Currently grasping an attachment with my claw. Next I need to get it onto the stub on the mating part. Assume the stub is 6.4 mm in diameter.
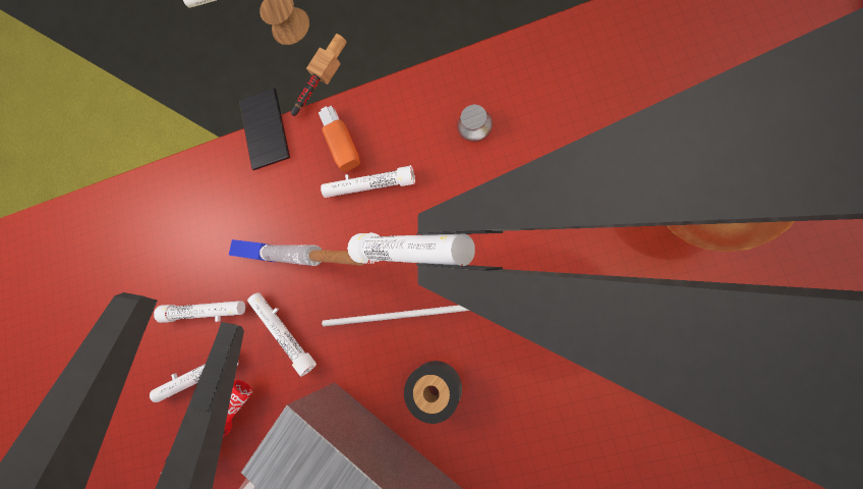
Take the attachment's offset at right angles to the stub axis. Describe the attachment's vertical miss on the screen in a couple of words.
Too far up
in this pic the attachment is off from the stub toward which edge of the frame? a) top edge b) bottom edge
a
